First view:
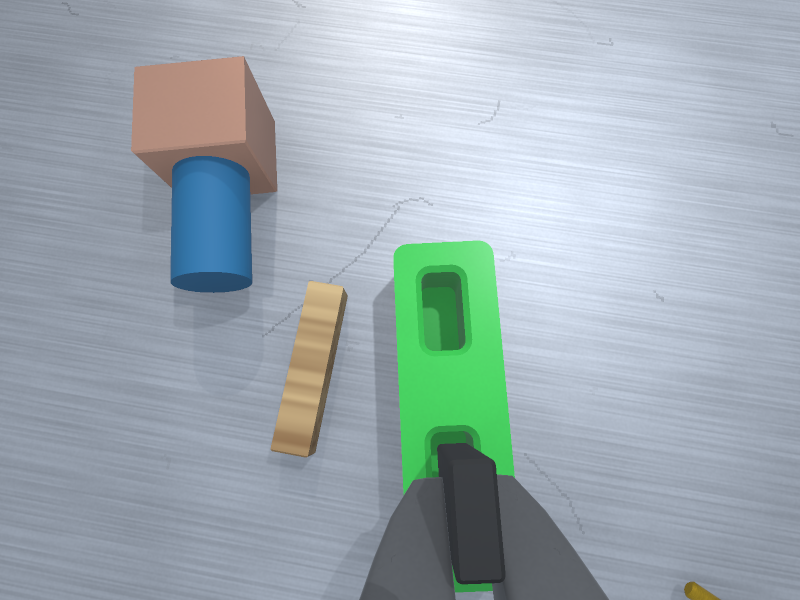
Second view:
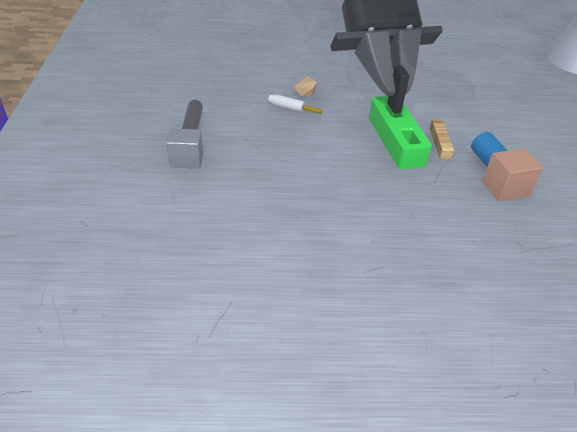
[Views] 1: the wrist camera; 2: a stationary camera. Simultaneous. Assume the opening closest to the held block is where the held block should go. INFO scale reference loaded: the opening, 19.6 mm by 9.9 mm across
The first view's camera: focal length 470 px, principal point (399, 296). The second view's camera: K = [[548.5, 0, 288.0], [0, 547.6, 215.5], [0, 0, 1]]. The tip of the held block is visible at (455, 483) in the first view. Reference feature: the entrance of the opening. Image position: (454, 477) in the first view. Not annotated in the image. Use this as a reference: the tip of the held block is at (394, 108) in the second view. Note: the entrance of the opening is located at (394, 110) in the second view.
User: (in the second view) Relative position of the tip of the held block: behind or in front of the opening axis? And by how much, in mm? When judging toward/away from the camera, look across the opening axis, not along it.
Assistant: 1 mm behind

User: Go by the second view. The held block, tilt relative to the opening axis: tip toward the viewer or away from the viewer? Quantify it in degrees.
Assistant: 0°

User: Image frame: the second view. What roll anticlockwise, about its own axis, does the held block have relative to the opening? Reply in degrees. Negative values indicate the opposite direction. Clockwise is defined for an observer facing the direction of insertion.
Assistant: 0
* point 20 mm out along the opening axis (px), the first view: (464, 493)
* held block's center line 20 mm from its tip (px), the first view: (465, 500)
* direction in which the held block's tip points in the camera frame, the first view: [0.03, 0.24, 0.97]
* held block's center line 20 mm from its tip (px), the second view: (398, 87)
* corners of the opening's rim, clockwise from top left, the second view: (384, 104), (395, 103), (403, 115), (392, 116)
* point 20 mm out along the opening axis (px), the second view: (398, 89)
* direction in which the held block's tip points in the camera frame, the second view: [-0.05, 0.72, 0.69]
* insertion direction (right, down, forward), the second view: [-0.04, 0.72, 0.69]
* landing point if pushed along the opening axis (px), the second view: (393, 109)
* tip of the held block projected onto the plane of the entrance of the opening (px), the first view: (454, 482)

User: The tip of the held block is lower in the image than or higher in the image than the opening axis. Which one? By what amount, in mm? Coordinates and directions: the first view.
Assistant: 1 mm lower

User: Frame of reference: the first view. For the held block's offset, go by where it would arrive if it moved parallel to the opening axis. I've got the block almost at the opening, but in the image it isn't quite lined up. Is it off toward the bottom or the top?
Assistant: bottom

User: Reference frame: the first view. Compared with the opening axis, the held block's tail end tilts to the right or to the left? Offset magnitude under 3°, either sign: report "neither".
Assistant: neither

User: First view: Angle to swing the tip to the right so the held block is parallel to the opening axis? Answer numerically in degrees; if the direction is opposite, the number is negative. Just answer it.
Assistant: -1
